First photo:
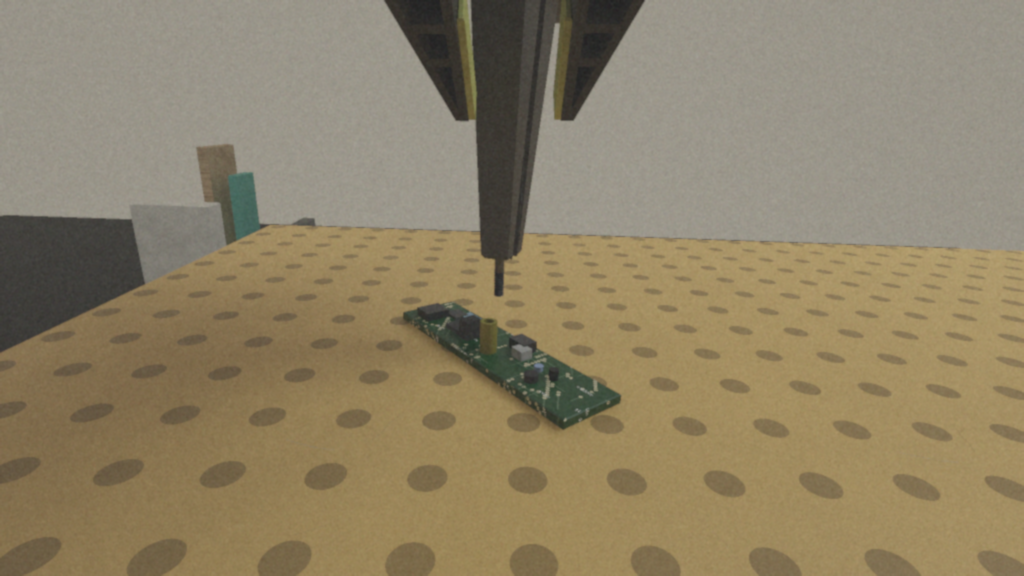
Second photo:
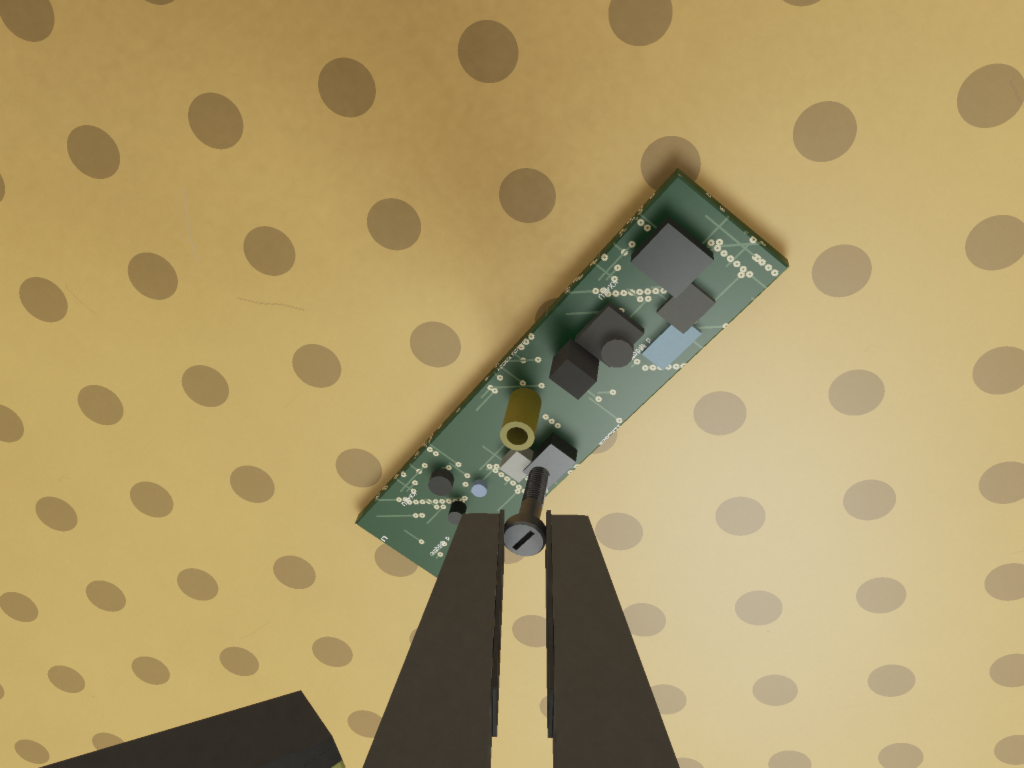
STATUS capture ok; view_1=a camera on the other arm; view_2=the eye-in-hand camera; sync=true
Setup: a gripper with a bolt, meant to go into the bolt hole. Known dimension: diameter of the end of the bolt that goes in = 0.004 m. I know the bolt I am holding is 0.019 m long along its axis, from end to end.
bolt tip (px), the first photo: (498, 295)
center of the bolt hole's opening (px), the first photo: (488, 321)
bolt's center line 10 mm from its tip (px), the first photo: (499, 270)
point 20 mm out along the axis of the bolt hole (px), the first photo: (490, 271)
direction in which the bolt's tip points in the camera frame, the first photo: [-0.03, 0.94, 0.35]
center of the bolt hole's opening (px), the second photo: (517, 436)
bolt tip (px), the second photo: (539, 474)
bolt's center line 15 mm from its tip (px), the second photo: (527, 524)
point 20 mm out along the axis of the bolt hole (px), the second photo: (502, 498)
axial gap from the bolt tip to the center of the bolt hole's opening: 9.0 mm
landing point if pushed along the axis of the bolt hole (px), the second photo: (544, 447)
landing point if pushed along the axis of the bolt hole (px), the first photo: (497, 316)
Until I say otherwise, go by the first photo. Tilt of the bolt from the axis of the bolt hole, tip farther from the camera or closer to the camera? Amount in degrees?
farther, 2°
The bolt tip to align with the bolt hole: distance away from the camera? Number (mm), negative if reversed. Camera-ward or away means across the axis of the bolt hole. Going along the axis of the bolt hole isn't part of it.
-4.6
